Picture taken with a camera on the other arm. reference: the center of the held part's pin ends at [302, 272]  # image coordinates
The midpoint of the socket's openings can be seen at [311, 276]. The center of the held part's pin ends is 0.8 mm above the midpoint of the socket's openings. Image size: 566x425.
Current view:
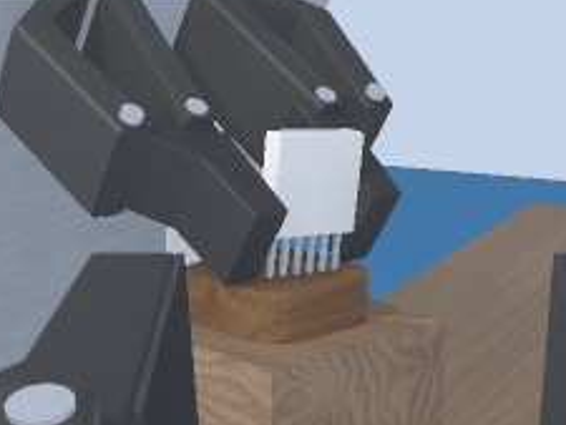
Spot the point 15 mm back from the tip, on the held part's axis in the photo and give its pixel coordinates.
[309, 201]
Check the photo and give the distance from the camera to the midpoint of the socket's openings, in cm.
27.1 cm
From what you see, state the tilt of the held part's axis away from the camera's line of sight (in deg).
75
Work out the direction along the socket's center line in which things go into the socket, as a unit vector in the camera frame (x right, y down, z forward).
[-0.01, 0.95, 0.31]
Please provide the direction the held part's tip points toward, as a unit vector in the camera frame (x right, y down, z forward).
[-0.11, 0.95, 0.31]
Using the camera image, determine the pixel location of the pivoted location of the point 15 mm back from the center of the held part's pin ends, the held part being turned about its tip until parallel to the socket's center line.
[302, 201]
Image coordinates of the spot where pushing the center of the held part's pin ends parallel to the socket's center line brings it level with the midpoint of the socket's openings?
[302, 276]
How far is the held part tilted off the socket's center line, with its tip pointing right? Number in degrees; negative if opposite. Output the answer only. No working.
-6
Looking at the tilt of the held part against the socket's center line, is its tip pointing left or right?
left
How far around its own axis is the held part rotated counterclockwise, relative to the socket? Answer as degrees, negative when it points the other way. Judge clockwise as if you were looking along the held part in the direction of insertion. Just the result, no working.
-3
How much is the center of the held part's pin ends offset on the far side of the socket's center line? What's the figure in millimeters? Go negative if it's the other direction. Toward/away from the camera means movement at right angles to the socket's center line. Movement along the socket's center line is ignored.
-0.3
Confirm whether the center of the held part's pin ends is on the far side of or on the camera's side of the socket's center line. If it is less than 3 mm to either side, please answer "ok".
ok
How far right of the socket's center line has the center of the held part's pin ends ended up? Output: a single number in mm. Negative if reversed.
-1.9
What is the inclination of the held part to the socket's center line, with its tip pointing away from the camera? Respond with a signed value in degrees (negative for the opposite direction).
0
